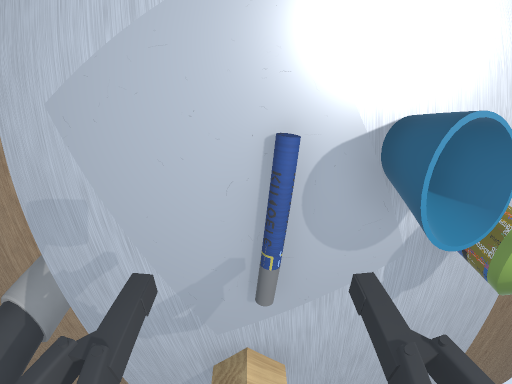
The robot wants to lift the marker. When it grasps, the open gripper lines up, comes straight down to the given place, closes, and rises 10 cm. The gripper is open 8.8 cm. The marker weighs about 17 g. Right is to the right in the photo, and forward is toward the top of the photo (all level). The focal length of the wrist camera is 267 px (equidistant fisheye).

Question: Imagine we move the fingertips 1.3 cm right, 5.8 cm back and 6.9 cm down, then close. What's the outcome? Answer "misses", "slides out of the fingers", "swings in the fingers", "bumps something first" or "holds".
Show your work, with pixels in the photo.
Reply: Open fingertips: [212, 282] and [325, 280]
Their height above the table: 2.0 cm
Way in: clear.
Between the pads: nothing. They close 0.4 cm short of it.
Answer: misses
